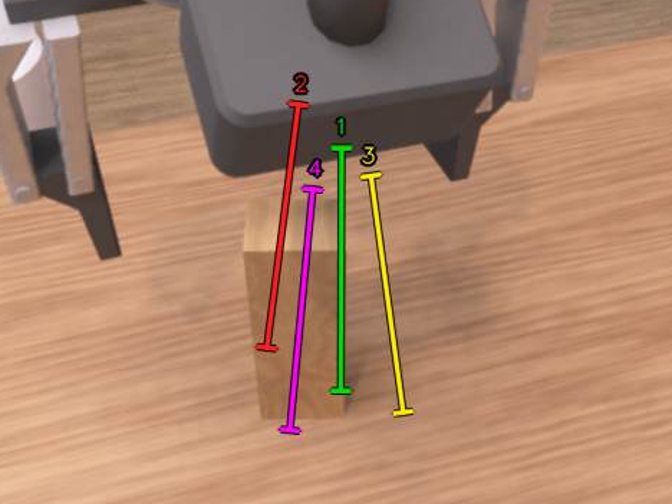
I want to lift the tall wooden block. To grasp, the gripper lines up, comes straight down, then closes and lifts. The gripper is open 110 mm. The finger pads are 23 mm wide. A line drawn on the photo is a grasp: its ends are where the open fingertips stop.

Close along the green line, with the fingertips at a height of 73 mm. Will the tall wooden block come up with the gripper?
Yes
